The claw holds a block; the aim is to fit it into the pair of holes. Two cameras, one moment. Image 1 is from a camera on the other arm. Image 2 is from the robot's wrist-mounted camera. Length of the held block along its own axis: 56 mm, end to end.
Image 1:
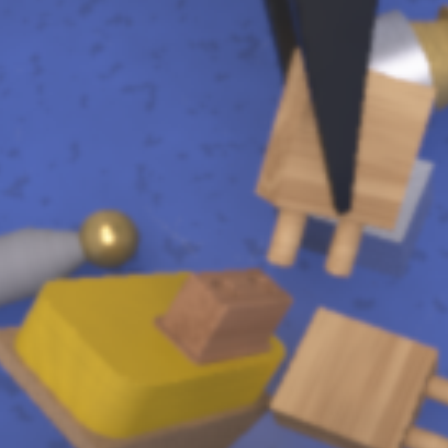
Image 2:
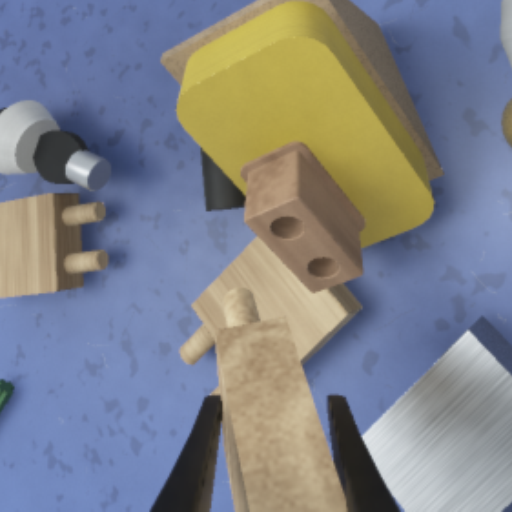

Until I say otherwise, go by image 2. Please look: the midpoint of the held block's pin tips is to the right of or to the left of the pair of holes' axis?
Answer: Left
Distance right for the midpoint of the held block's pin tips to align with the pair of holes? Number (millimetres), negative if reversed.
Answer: +15.5
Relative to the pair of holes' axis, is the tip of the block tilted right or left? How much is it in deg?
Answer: Left, 15 degrees
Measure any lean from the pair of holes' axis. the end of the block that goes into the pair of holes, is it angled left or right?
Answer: left
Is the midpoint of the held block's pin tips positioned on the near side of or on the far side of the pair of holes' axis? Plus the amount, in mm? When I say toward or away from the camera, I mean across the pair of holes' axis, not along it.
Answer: Far side, 5.5 mm
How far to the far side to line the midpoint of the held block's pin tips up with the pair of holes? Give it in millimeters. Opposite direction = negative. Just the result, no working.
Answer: -5.5
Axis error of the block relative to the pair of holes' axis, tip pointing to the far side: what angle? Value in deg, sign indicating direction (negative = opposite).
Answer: +9
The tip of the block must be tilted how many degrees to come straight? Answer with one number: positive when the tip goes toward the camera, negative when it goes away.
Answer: +9°
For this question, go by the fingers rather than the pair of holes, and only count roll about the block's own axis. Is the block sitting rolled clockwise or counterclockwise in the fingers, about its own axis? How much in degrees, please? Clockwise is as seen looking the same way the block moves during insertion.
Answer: Counterclockwise, 1 degree
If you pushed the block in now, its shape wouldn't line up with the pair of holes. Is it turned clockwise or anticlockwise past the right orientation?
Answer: It's turned clockwise past it.
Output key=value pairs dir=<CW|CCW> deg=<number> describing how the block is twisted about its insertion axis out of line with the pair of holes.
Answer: dir=CW deg=33
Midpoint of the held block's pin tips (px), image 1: (308, 268)
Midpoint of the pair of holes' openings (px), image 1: (244, 286)
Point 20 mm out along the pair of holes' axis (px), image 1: (279, 229)
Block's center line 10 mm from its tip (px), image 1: (318, 233)
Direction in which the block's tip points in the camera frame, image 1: [-0.28, 0.95, 0.12]
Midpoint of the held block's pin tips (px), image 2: (239, 326)
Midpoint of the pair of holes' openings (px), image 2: (305, 249)
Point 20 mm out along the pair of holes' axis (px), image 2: (306, 319)
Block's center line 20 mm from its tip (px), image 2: (256, 400)
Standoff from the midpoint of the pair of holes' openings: 18.7 mm
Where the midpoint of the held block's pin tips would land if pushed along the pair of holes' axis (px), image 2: (244, 261)
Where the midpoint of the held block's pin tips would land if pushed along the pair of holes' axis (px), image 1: (274, 322)
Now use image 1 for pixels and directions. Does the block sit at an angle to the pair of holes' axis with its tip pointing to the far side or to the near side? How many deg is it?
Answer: Near side, 9 degrees
